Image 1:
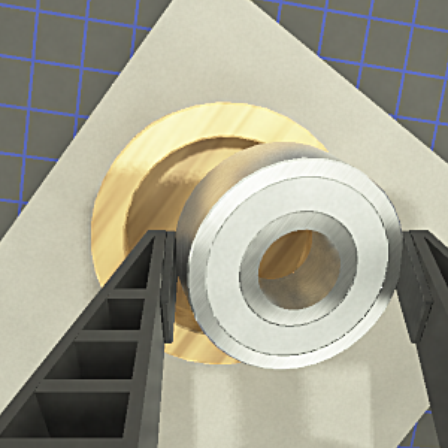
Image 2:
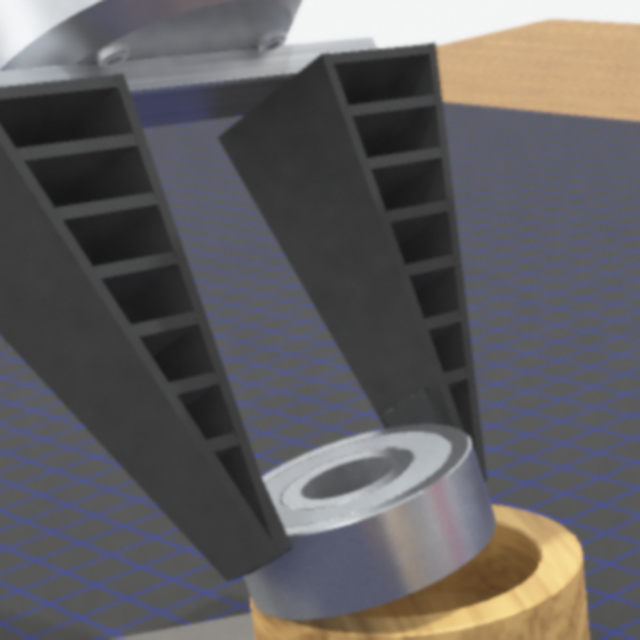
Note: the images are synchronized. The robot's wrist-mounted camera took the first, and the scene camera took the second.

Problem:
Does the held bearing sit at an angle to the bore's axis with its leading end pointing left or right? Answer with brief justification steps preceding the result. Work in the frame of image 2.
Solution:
Leading end at [373, 557]
10 mm back along its center line: [353, 497]
If it were straight, that would be at [367, 494]
The difference has a component of 13.5 px left
At about 6.7 px/mm, that's 13.5 / 6.7 = 2.0 mm
Its tail end leans asin(2.0 / 10) = 12° that way, so its leading end points right
So: Right

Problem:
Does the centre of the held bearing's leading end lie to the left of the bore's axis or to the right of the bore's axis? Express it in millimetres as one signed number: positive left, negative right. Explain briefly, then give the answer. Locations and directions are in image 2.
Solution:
Leading end at [373, 557], bore at [414, 563]
Gap along the axis ≈ 4.3 mm
Pushed straight in, it lands at [376, 584]
Its miss has a component of 40.0 px left
Scale that way ≈ 6.57 px/mm
Offset = 40.0 / 6.57 = 6.1 mm
So: 6.1

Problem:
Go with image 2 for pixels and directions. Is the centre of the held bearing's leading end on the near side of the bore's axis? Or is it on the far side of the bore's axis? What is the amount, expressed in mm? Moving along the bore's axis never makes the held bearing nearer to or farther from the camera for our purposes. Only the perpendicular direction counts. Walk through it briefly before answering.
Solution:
Image 2: leading end at [373, 557], bore at [414, 563]
Image 1: leading end at [275, 243], bore at [226, 238]
Let g be the gap along the axis, d the offset away from image 2's camera, and s the offset to the right in image 2
s ≈ -6.1 mm
In image 2 it looks 1.6 mm out along the axis: 0.93 g + 0.38 d = 1.6
In image 1 it looks 7.3 mm across the axis (right is positive): -0.98 d - 0.18 s = 7.3
Solving: g = 4.3 mm, d = -6.3 mm
So: Near side, 6.3 mm

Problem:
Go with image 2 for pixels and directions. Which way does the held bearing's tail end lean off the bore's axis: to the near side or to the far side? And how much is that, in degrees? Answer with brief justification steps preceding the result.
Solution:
Leading end at [373, 557]
10 mm back along its center line: [353, 497]
If it were straight, that would be at [367, 494]
The difference has a component of 0.5 px to the far side
At about 2.35 px/mm, that's 0.5 / 2.35 = 0.2 mm
Its tail end leans asin(0.2 / 10) = 1° that way, so its leading end points to the near side
So: Far side, 1°
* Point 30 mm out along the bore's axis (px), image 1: [251, 277]
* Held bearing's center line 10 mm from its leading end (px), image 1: [293, 263]
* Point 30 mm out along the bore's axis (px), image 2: [395, 377]
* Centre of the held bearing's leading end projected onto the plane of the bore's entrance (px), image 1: [271, 238]

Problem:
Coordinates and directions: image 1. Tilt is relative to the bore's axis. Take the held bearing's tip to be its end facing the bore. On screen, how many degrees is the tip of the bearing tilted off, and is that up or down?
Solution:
9°, up
